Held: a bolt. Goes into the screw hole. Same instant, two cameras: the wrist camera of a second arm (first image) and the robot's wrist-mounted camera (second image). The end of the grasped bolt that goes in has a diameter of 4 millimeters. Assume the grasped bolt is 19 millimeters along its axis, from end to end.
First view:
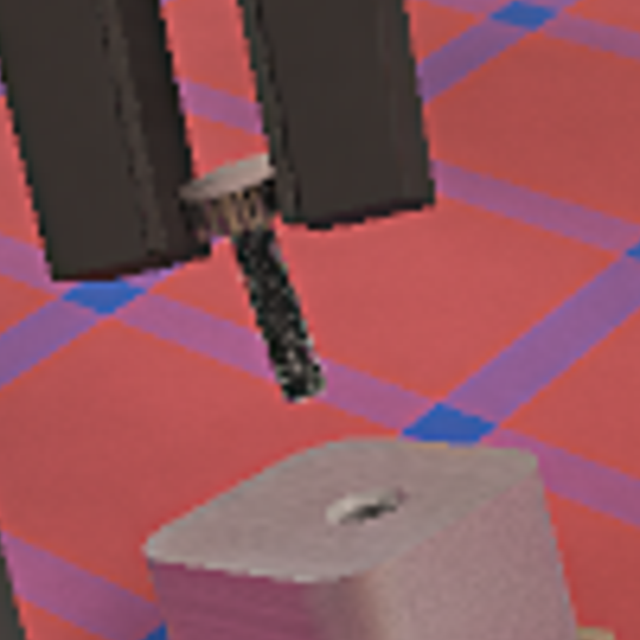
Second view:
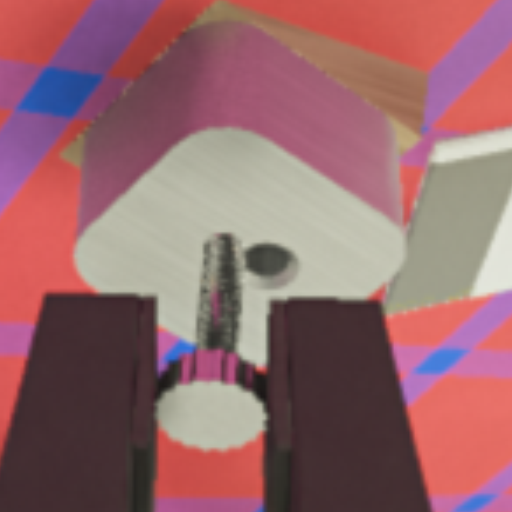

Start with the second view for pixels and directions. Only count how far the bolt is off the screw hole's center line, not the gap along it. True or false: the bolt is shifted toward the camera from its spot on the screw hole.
True
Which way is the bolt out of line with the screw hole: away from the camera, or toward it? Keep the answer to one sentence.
It is out of line toward the camera.
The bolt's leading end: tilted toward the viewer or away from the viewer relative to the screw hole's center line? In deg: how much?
toward, 3°
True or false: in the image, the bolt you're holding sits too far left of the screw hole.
True
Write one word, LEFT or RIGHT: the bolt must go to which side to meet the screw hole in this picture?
RIGHT
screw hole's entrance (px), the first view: (365, 505)
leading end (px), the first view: (305, 392)
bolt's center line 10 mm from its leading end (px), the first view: (268, 283)
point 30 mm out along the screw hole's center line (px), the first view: (272, 147)
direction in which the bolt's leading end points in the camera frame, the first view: [0.36, 0.88, 0.32]
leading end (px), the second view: (224, 246)
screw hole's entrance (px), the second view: (266, 266)
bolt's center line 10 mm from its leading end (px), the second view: (217, 330)
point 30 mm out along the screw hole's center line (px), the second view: (269, 510)
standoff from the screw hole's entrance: 7 mm
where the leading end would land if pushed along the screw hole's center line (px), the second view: (225, 192)
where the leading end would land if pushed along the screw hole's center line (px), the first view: (326, 472)
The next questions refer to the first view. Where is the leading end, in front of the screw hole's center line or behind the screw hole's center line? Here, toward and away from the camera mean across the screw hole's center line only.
behind
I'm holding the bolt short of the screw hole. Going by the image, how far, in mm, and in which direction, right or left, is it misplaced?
2 mm, left
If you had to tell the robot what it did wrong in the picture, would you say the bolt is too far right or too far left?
I'd say it's too far left.
